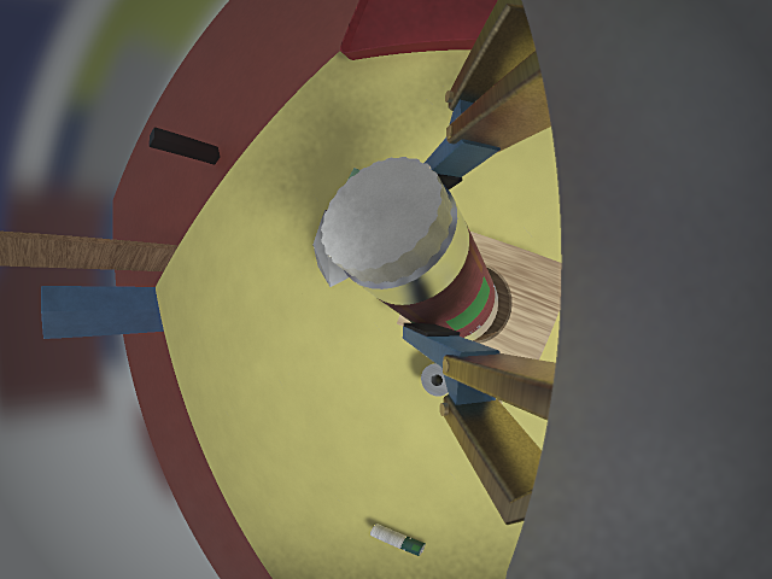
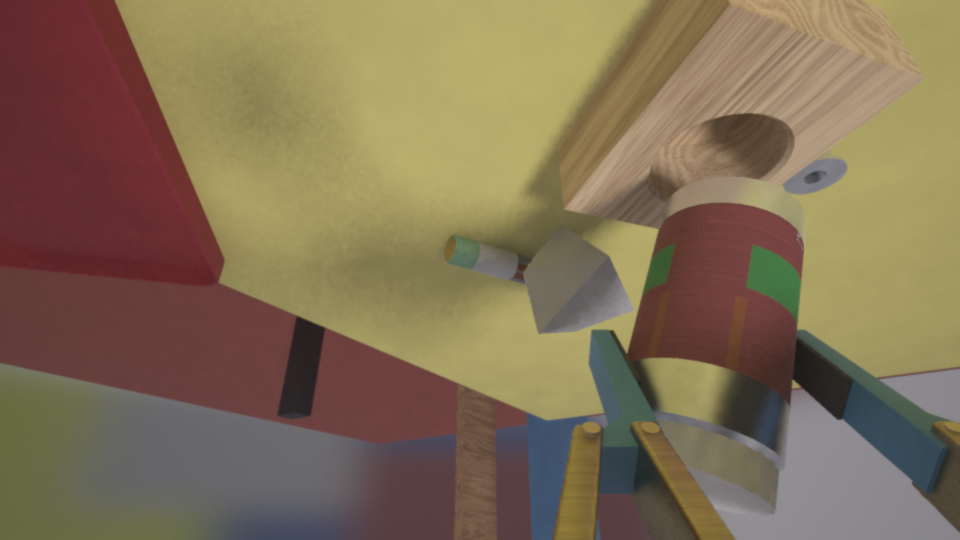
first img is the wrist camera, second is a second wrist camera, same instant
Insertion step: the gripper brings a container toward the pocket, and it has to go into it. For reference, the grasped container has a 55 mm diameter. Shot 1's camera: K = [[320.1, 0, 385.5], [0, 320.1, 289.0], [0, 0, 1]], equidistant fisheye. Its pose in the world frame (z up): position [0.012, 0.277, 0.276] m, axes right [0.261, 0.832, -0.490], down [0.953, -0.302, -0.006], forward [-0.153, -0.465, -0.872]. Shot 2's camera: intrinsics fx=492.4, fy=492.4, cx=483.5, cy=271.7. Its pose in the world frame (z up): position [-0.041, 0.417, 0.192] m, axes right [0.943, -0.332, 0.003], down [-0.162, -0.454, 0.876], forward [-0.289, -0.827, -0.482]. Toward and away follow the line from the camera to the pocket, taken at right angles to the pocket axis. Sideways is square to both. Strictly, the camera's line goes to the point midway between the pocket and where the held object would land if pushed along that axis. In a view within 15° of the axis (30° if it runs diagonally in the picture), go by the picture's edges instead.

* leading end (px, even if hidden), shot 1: (458, 305)
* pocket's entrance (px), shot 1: (471, 302)
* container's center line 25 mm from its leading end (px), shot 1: (447, 291)
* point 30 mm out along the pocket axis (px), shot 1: (460, 304)
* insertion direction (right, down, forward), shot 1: [0.49, 0.01, 0.87]
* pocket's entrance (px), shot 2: (716, 165)
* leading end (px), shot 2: (730, 217)
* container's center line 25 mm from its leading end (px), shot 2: (722, 265)
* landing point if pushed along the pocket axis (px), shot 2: (716, 168)
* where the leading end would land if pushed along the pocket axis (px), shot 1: (468, 303)

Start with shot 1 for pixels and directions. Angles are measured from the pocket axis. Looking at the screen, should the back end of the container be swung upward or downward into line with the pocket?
downward

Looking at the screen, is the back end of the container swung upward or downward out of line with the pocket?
upward

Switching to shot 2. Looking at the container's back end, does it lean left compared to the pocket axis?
yes
